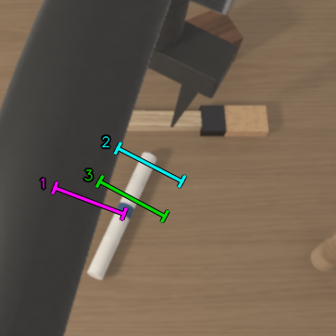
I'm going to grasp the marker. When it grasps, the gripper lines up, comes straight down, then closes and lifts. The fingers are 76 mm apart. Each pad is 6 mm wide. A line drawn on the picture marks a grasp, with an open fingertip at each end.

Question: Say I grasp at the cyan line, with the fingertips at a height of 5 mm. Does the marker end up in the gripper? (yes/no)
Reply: yes
